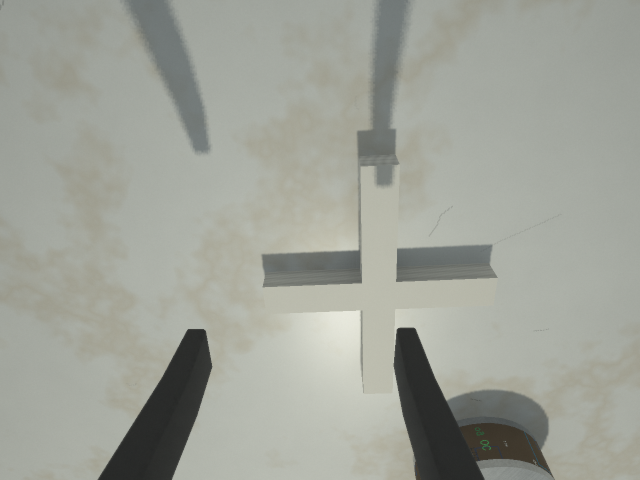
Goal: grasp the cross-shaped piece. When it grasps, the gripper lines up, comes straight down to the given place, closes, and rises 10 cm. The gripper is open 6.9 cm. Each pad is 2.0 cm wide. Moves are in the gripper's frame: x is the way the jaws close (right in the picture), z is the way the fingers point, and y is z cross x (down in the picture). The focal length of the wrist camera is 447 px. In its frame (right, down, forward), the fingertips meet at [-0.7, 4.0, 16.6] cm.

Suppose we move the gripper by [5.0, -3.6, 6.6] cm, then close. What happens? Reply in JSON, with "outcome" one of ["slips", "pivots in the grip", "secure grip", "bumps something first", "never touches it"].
{"outcome": "secure grip"}

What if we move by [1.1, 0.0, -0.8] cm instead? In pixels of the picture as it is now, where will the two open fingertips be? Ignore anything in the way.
[235, 365] and [429, 364]

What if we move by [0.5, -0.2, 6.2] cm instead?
[247, 258] and [388, 257]
